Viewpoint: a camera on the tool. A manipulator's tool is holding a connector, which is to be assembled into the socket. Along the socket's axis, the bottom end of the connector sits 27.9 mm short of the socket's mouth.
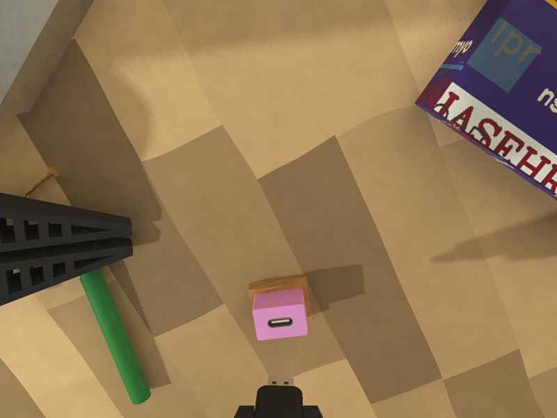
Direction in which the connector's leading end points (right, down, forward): [0.04, -0.31, 0.95]

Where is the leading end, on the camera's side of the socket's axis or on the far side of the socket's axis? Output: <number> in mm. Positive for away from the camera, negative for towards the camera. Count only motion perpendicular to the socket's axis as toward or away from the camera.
+3.1
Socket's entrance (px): (280, 322)
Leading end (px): (280, 379)

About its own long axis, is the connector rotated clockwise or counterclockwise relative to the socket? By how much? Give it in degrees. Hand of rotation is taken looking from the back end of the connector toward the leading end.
8° clockwise

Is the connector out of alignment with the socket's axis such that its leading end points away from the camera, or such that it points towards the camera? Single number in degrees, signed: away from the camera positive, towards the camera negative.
0
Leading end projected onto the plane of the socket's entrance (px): (281, 329)
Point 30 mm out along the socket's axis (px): (278, 375)

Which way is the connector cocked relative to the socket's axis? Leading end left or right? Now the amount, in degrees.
1° right
